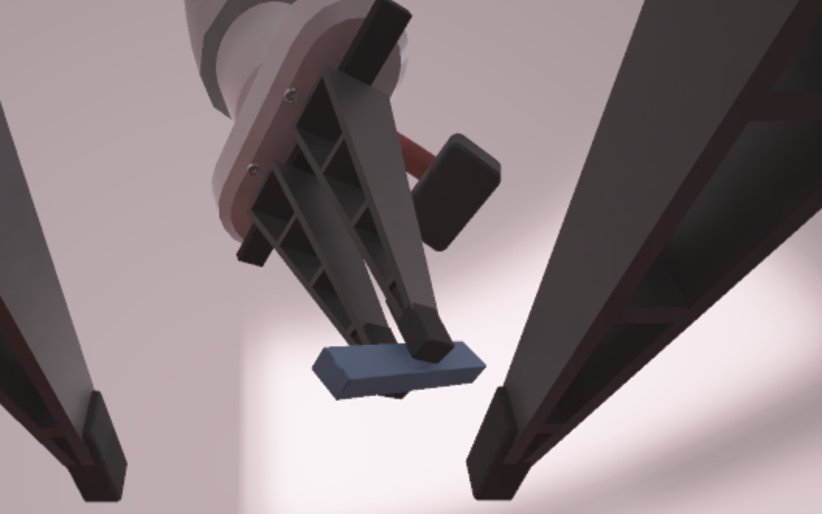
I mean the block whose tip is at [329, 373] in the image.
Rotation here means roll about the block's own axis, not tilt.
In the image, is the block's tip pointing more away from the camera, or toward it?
Toward
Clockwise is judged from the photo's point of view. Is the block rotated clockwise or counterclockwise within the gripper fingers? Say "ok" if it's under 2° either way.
Counterclockwise
